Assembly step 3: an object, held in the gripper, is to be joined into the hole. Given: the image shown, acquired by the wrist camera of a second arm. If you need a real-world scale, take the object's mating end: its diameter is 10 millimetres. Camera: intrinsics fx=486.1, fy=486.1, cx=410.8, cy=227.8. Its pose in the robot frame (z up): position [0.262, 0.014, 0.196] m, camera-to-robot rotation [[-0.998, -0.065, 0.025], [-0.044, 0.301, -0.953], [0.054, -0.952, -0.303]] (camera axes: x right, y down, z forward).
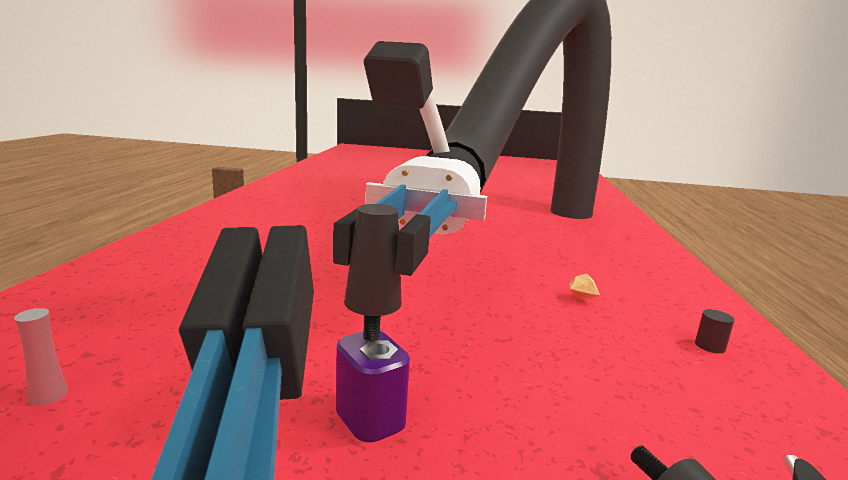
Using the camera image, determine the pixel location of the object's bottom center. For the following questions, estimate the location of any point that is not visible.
(371, 337)
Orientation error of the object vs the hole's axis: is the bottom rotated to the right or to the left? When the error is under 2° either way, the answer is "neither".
neither
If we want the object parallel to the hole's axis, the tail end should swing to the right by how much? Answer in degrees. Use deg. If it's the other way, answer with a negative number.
-1
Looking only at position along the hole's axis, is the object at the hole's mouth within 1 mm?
yes
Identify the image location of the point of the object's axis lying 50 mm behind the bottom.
(375, 258)
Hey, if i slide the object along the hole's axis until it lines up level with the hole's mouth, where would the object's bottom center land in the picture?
(371, 338)
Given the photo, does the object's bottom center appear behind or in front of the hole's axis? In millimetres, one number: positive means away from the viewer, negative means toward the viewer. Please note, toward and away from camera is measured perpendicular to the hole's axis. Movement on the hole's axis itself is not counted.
11.7
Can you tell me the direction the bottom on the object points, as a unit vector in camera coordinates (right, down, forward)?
[-0.07, 0.95, 0.31]
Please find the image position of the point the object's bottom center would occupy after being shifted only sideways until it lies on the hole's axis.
(379, 348)
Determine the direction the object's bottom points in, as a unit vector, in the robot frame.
[0.02, -0.01, -1.00]
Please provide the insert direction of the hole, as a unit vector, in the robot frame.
[0.00, 0.00, -1.00]
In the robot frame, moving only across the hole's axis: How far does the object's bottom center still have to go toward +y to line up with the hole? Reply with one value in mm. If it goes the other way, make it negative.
11.2
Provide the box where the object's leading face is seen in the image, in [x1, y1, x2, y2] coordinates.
[363, 333, 379, 342]
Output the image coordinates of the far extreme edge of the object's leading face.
(371, 333)
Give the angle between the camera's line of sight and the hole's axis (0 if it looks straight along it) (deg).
58°
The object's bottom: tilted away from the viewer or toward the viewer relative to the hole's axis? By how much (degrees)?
away, 1°
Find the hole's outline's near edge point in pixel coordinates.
(379, 354)
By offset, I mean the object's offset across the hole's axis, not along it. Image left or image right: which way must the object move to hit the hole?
Image right
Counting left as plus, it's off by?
4.9 mm
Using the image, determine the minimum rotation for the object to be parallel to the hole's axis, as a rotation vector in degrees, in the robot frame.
[0, 1, 0]
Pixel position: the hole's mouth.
(379, 349)
